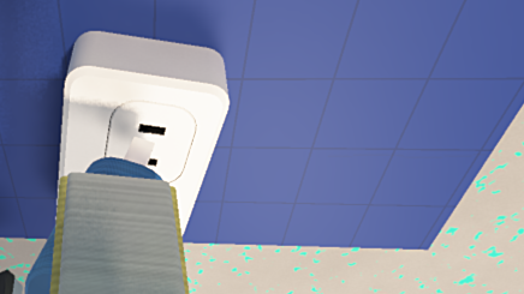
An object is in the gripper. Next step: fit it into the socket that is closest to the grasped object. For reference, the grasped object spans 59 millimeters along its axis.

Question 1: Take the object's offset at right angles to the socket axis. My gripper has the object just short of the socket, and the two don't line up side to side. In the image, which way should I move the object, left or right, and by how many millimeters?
Right, 2 mm
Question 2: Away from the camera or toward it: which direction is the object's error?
Toward the camera.
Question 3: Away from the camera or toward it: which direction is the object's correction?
Away from the camera.
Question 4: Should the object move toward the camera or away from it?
away
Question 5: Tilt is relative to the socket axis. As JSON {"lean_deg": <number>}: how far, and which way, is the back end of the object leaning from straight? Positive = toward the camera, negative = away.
{"lean_deg": 6}
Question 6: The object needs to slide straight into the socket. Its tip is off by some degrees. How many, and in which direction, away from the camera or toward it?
6 degrees, away from the camera.
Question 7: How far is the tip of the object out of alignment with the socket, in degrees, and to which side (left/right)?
12 degrees, right
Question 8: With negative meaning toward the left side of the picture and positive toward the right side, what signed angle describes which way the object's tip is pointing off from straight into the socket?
+12°
